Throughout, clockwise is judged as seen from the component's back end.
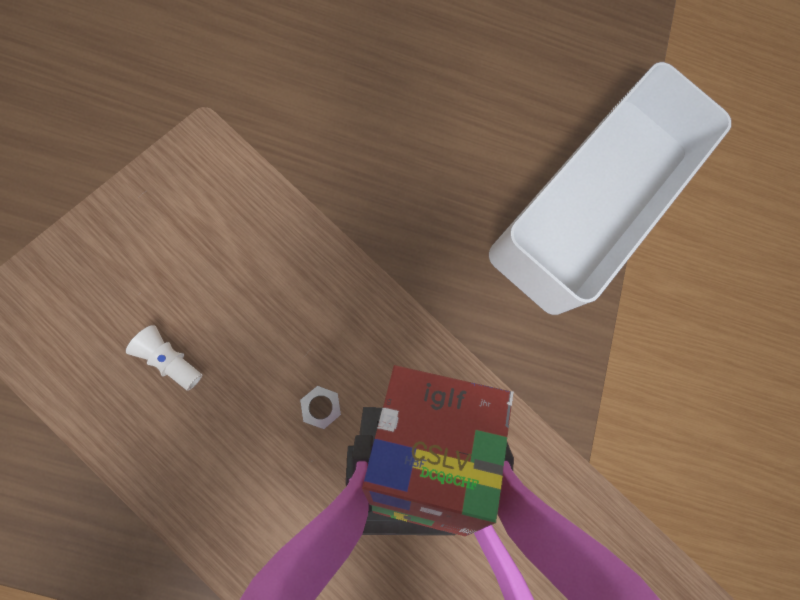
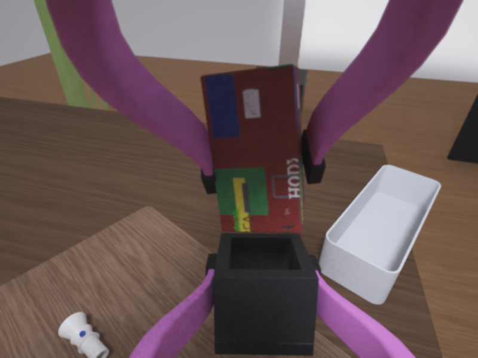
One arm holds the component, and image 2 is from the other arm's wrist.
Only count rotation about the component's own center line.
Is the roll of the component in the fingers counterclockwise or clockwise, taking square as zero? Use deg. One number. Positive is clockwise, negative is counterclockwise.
14
